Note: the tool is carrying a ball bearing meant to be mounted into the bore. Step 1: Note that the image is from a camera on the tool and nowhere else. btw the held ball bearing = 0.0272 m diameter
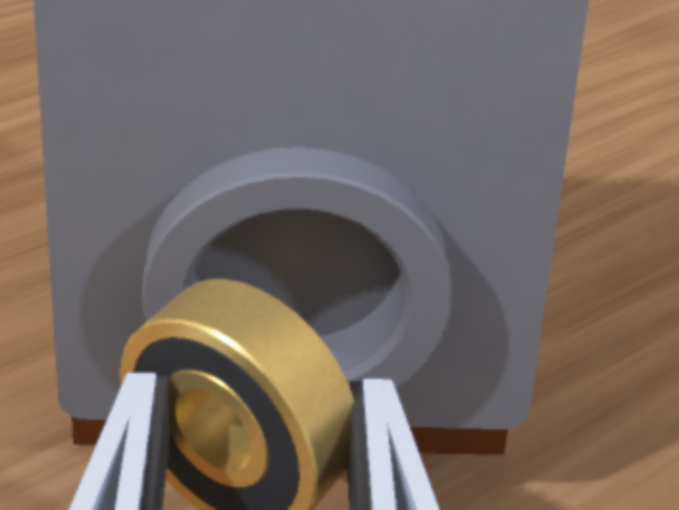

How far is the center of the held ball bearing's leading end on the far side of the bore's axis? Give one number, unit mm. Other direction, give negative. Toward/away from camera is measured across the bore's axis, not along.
-1.1
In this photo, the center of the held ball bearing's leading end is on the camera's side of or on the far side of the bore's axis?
Camera's side
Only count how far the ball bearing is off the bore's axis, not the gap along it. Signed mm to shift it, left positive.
-4.7 mm
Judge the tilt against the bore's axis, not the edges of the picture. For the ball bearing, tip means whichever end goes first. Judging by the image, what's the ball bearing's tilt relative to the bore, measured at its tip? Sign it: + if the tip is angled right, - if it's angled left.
34°
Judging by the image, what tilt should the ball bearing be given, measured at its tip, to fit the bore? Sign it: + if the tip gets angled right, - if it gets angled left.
-34°
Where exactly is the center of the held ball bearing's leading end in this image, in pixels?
(257, 384)
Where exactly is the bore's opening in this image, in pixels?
(296, 302)
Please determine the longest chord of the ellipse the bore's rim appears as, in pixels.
216 px
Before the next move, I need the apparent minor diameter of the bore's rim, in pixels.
169 px
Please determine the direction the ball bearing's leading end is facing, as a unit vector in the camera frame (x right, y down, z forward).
[0.56, -0.32, 0.76]
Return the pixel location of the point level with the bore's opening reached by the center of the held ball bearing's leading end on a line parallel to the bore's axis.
(259, 295)
